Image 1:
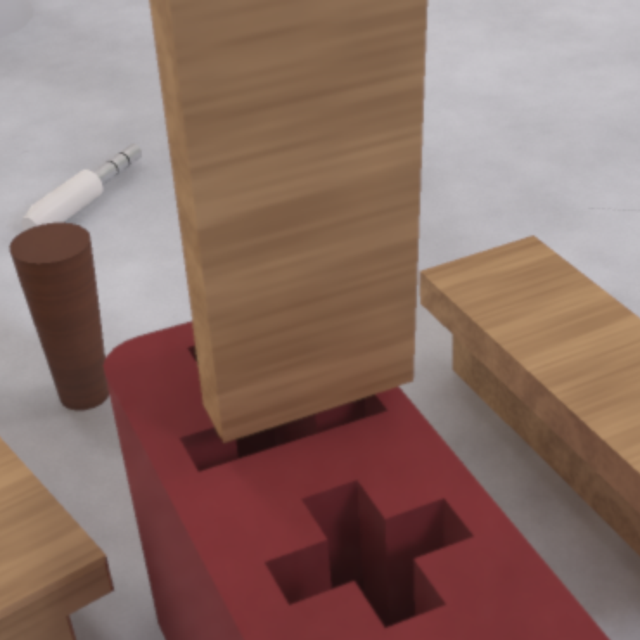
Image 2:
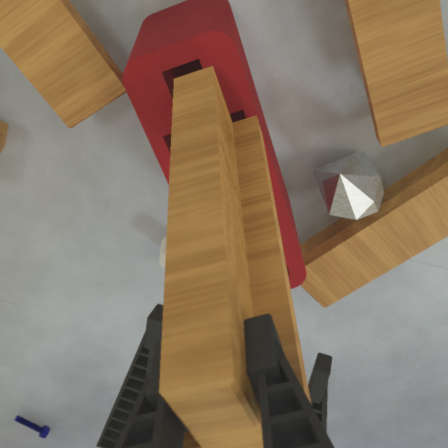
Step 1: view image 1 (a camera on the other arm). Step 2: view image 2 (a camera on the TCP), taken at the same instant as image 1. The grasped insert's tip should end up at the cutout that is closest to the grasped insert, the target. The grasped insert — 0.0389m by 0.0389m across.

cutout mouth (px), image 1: (258, 385)
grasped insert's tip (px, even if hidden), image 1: (282, 352)
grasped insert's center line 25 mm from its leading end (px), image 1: (276, 252)
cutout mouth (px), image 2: (195, 106)
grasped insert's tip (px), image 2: (208, 110)
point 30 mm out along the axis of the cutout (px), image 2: (194, 135)
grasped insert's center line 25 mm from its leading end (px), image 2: (209, 142)
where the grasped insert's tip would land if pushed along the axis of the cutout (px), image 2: (208, 104)
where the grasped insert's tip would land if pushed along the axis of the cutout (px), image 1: (285, 380)
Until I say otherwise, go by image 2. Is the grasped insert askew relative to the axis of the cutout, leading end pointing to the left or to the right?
left
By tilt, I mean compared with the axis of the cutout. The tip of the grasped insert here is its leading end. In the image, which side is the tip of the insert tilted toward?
Left
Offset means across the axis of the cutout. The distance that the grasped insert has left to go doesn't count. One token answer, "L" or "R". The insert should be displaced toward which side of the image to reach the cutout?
L
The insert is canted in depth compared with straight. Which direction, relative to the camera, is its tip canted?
Toward the camera
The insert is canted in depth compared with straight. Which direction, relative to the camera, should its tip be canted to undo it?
Away from the camera
